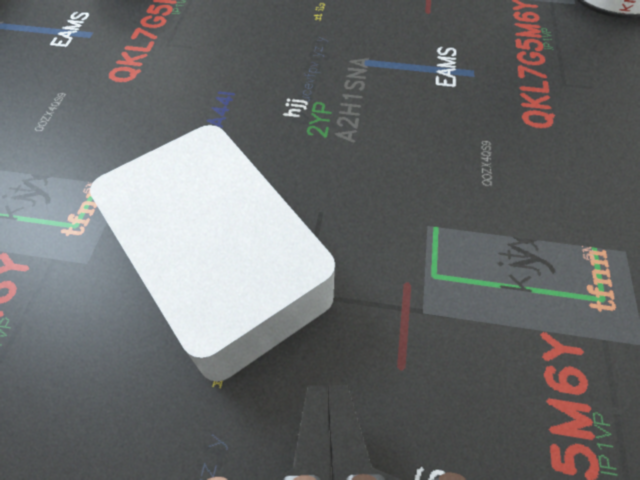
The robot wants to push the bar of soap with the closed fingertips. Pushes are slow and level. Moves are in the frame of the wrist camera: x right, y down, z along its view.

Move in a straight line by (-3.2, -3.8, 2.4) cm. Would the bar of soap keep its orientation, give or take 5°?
Yes.

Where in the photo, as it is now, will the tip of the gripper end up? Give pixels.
(231, 280)
